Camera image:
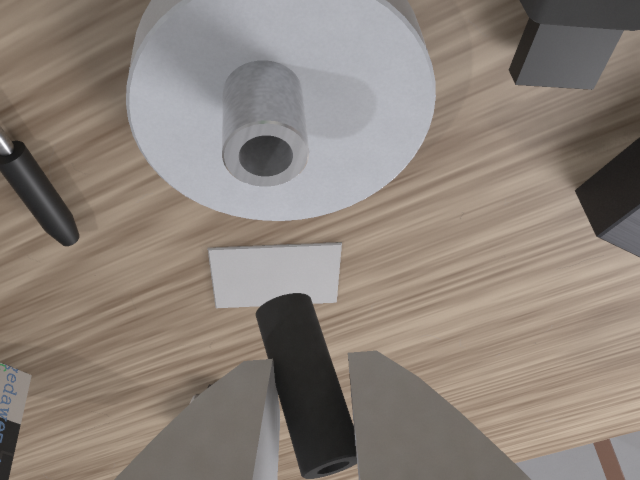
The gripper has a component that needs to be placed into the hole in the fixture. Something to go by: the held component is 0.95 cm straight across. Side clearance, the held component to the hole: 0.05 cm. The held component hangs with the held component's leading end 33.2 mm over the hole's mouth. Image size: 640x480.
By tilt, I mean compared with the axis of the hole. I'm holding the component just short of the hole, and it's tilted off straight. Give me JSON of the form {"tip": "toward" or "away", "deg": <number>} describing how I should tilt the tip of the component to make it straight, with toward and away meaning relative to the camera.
{"tip": "away", "deg": 11}
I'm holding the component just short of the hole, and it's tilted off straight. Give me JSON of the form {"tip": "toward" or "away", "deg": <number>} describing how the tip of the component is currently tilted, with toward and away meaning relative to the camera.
{"tip": "toward", "deg": 11}
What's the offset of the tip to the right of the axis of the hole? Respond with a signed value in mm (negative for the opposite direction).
1.6
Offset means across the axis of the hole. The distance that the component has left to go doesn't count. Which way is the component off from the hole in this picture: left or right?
right
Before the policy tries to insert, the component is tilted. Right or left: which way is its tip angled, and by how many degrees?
Left, 13 degrees
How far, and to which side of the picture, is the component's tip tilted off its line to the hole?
13° to the left
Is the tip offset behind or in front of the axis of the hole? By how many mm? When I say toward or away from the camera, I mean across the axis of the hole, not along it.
3.6 mm behind
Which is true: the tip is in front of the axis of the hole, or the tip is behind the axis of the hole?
behind
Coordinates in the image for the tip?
(283, 307)
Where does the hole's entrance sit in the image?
(265, 156)
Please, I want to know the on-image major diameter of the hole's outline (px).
54
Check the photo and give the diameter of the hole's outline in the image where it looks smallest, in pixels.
41
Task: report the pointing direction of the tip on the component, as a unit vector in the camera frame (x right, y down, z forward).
[-0.29, -0.83, 0.48]
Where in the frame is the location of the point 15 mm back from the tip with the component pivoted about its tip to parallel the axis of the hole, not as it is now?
(288, 389)
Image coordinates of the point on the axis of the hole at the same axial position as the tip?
(272, 295)
